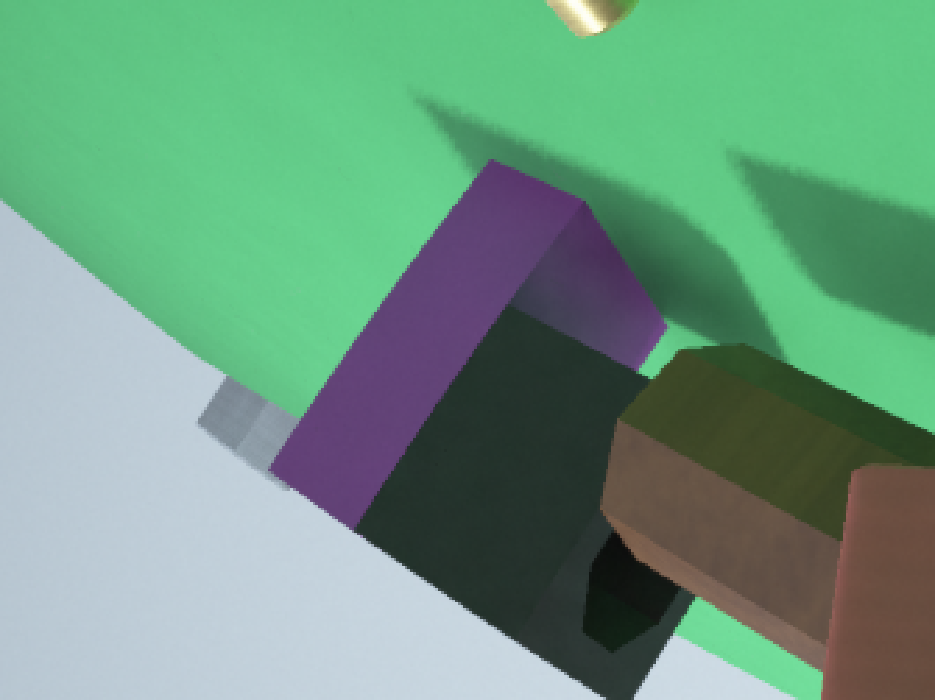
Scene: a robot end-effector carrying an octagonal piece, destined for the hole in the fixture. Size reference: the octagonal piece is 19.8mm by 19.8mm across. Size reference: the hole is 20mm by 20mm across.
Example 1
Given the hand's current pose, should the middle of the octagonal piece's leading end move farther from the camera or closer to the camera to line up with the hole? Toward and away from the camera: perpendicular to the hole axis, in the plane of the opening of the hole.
Farther
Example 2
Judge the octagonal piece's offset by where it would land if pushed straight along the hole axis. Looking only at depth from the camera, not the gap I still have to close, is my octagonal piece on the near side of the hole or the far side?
It's on the near side.
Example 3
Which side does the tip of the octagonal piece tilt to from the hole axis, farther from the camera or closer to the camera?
Farther
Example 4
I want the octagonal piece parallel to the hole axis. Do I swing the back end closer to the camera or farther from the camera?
Farther
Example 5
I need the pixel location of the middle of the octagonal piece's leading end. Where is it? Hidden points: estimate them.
[689, 450]
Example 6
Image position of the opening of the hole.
[647, 564]
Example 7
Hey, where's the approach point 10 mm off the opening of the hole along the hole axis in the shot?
[719, 606]
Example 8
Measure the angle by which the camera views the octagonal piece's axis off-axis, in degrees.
52
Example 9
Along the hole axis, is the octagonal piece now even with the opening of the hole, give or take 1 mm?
No
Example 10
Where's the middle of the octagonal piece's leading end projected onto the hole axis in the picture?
[724, 609]
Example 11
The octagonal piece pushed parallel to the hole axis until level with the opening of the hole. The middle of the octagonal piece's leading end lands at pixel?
[601, 403]
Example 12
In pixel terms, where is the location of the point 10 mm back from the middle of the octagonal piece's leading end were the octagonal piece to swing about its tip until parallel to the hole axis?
[778, 498]
